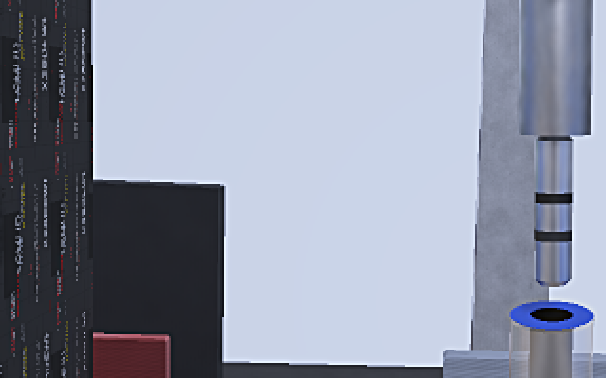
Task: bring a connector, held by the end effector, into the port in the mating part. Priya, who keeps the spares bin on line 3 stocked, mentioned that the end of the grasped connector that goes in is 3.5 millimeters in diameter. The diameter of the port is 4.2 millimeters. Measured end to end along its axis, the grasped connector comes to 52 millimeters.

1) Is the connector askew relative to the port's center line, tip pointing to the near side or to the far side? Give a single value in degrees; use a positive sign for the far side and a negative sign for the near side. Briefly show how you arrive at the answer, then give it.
If it were straight, the connector would be seen about 72° from end-on
It's seen about 80° from end-on
Its rear end leans 80 - 72 = 8° to the far side, so its tip points to the near side
Final answer: -8
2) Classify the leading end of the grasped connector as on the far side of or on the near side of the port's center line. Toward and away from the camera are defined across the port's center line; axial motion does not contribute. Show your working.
Tip at (552, 284), port at (551, 314)
Gap along the axis ≈ 4.5 mm
Pushed straight in, it lands at (551, 329)
Its miss has a component of 14.7 px to the near side
Scale that way ≈ 3.51 px/mm
Offset = 14.7 / 3.51 = 4.2 mm
Final answer: near side
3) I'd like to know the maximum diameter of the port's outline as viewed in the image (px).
43
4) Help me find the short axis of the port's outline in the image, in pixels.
14
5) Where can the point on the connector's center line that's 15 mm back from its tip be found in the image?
(554, 122)
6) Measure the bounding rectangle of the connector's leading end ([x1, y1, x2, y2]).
[539, 282, 565, 286]
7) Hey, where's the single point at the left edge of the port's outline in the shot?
(530, 314)
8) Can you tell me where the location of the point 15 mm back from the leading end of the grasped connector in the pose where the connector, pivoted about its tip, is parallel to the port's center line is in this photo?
(555, 125)
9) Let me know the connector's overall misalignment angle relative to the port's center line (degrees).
8
